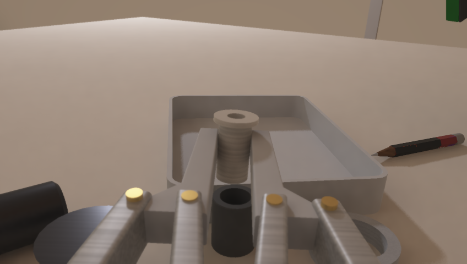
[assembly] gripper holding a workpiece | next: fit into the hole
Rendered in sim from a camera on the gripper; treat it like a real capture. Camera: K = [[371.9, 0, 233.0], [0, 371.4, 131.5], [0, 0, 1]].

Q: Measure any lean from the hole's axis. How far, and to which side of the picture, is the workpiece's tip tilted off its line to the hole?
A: 2° to the left
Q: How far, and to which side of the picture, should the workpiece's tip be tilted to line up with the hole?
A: 2° to the right
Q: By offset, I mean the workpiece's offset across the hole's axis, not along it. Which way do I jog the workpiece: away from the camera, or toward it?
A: away
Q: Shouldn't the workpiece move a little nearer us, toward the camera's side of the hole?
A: No
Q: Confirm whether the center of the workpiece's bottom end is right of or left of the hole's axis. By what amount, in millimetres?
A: left, 2 mm
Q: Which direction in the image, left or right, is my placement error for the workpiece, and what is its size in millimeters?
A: Left, 2 mm
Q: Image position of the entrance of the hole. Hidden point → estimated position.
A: (235, 196)
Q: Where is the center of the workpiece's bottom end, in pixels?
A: (231, 176)
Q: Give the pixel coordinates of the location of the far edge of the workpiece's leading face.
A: (232, 169)
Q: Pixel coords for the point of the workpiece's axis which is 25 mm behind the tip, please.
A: (236, 118)
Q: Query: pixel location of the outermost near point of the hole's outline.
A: (235, 204)
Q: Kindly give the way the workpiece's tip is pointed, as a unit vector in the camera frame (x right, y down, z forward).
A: [-0.07, 0.94, 0.33]
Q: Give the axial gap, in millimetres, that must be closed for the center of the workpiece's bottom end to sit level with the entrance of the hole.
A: 13 mm
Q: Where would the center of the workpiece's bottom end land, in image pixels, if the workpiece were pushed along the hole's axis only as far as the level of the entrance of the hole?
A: (230, 203)
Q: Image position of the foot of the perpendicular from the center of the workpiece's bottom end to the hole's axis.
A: (236, 169)
